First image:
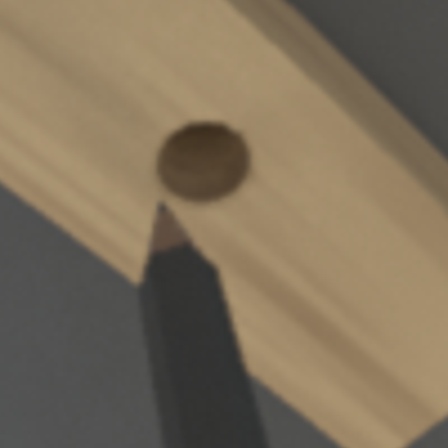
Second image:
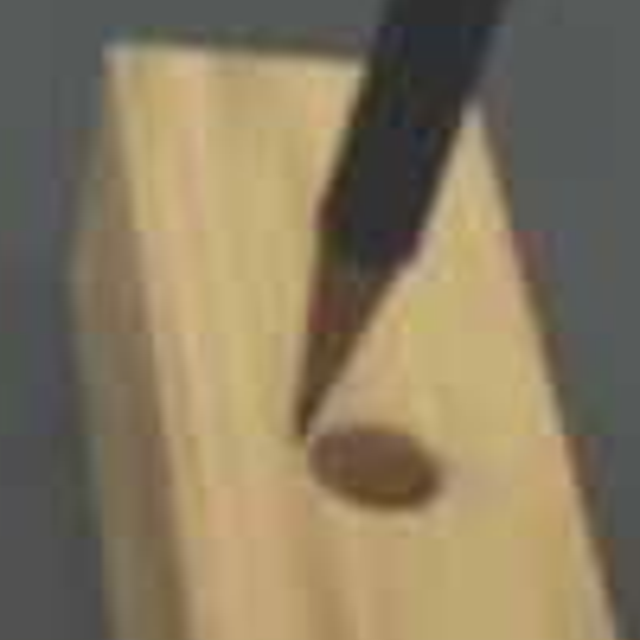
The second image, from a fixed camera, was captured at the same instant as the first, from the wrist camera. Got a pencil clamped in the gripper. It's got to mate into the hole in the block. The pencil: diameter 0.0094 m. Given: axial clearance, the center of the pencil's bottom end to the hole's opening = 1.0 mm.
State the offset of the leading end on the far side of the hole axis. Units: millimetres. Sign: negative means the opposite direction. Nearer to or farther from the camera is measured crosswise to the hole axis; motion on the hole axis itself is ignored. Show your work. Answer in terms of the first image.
The first image: leading end at x=161, y=204, hole at x=204, y=165
The second image: leading end at x=295, y=443, hole at x=376, y=461
Let g be the gap along the axis, d the offset away from the first image's camera, and s the offset to the right in the first image
s ≈ -5.6 mm
In the first image it looks 4.3 mm out along the axis: 0.44 g + 0.9 d + 0.03 s = 4.3
In the second image it looks -0.2 mm out along the axis: 0.79 g - 0.55 d - 0.27 s = -0.2
Solving: g = 1.0 mm, d = 4.5 mm
Answer: +4.5

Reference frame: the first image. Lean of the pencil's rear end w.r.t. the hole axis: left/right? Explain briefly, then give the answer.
Leading end at x=161, y=204
50 mm back along its center line: x=205, y=404
If it were straight, that would be at x=173, y=444
The difference has a component of 35.6 px right
At about 10.43 px/mm, that's 35.6 / 10.43 = 3.4 mm
Its rear end leans asin(3.4 / 50) = 4° that way, so its leading end points left
Answer: Right

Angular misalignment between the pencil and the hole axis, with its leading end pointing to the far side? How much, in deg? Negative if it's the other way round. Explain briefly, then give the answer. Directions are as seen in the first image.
Leading end at x=161, y=204
50 mm back along its center line: x=205, y=404
If it were straight, that would be at x=173, y=444
The difference has a component of 34.6 px to the near side
At about 8.18 px/mm, that's 34.6 / 8.18 = 4.2 mm
Its rear end leans asin(4.2 / 50) = 5° that way, so its leading end points to the far side
Answer: +5
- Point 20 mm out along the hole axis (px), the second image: x=417, y=275
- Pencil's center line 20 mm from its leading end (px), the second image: x=358, y=257
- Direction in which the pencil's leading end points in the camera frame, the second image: [-0.20, 0.87, 0.46]
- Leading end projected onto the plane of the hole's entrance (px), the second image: x=293, y=452
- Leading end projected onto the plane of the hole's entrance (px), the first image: x=161, y=201
